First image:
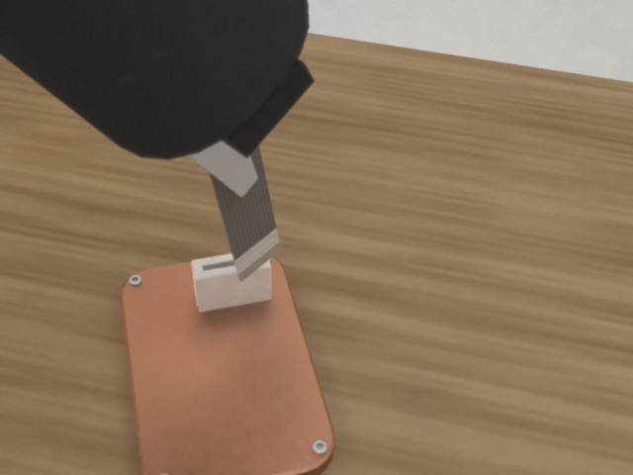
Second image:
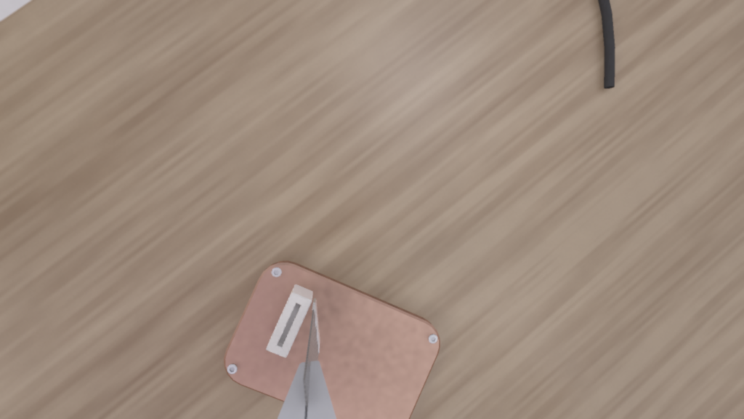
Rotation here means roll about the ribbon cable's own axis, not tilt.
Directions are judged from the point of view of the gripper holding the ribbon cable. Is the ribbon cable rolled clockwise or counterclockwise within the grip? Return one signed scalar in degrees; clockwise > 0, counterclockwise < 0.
1
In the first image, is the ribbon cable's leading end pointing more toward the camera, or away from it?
Away
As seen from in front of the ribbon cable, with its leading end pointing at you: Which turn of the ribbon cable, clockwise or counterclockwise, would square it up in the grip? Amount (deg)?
1° clockwise
